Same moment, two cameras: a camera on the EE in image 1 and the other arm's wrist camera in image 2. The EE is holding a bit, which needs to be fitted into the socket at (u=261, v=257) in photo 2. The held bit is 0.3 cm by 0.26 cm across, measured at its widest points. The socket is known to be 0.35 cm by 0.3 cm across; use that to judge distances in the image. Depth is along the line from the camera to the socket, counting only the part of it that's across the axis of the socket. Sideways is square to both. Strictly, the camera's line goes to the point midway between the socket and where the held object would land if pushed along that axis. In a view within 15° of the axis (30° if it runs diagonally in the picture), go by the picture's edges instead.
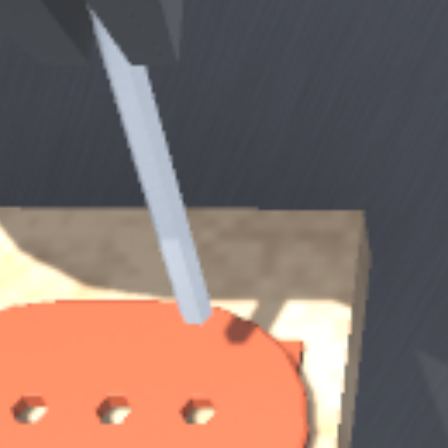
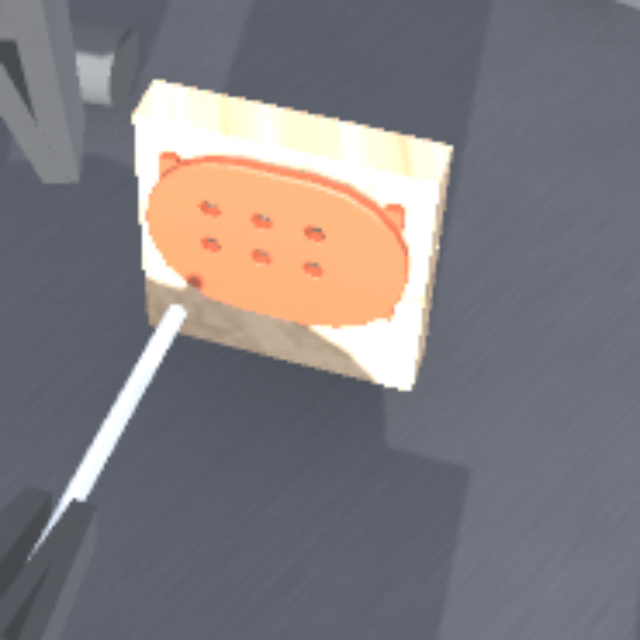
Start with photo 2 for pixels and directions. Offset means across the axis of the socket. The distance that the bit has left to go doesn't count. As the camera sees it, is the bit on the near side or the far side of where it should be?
the far side
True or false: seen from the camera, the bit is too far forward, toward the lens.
False
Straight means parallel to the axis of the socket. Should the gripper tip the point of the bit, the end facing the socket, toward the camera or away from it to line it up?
Toward the camera
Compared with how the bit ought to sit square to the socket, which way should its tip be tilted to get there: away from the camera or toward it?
Toward it
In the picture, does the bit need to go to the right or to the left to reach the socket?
It needs to go to the right.
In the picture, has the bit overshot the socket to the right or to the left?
It has overshot to the left.
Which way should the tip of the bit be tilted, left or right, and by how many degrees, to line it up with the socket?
Left, 3 degrees
